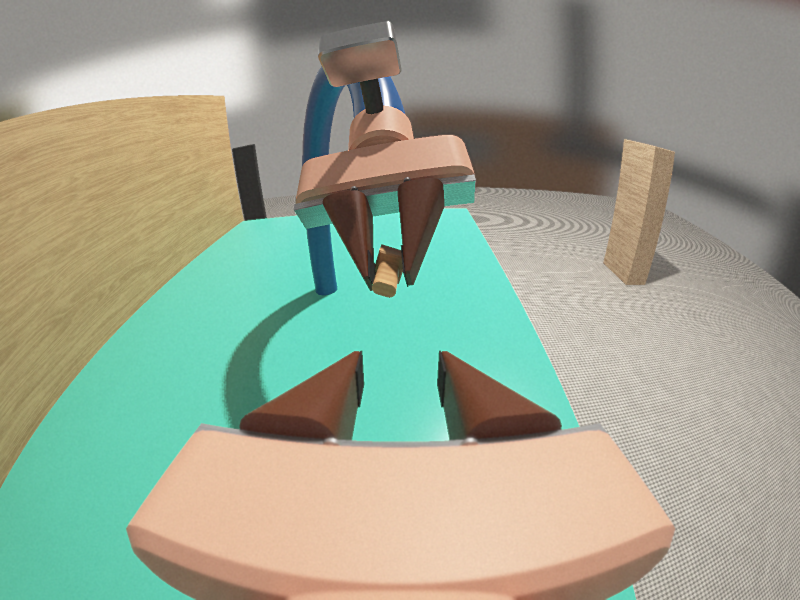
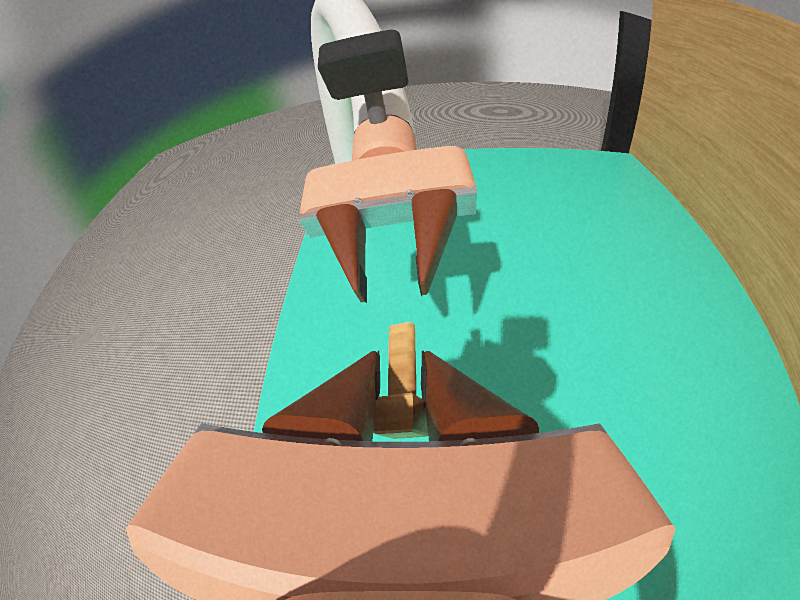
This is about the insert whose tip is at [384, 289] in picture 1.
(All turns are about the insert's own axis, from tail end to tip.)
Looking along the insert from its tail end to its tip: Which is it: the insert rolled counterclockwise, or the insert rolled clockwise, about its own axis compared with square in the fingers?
counterclockwise
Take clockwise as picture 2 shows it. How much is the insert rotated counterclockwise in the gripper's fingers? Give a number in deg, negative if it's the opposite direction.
26.3
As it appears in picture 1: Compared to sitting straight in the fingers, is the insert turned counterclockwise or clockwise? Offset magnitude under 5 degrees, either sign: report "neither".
clockwise
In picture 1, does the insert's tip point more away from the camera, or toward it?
toward
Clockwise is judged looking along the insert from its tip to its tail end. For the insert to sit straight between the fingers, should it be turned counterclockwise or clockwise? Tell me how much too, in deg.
counterclockwise, 26.3 degrees
